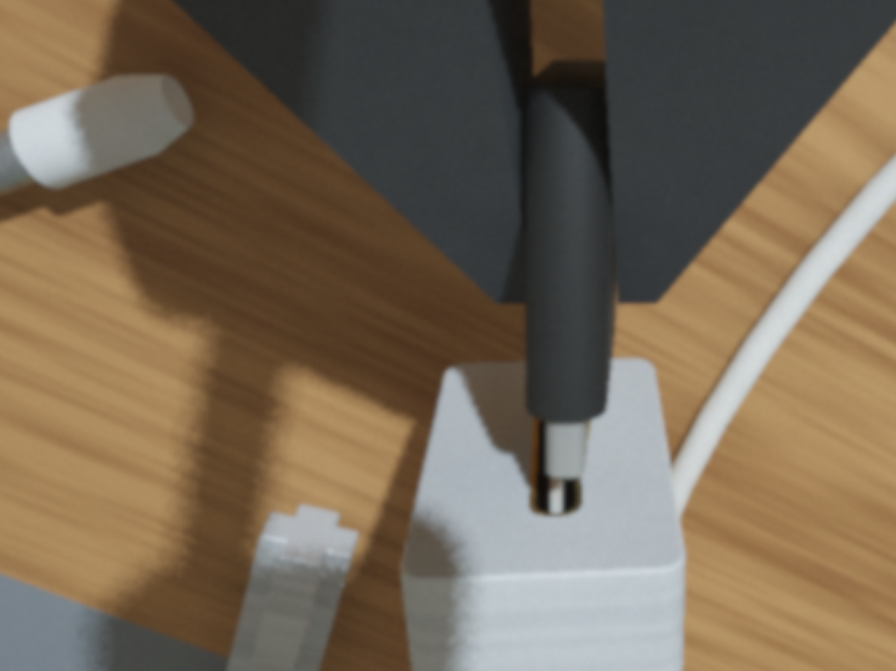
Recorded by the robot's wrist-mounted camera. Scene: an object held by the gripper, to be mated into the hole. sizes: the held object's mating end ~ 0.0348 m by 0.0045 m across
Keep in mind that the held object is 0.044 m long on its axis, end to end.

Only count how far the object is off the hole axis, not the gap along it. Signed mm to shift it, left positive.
2.5 mm
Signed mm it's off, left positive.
-2.5 mm
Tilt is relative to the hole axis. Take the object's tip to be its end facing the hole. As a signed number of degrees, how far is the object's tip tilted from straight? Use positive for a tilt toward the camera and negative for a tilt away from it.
+6°
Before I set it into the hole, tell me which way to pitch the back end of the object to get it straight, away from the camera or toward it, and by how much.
Toward the camera by 6°
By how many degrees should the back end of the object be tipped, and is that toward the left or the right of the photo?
2°, toward the left.
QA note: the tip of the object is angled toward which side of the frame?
Left
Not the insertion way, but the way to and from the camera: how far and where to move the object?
3.6 mm farther from the camera
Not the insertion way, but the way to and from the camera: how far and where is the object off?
3.6 mm too close to the camera
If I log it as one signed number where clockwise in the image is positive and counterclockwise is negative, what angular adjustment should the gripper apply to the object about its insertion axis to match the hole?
-4°
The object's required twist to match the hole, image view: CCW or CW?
CCW
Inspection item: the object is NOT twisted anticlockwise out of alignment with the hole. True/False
True
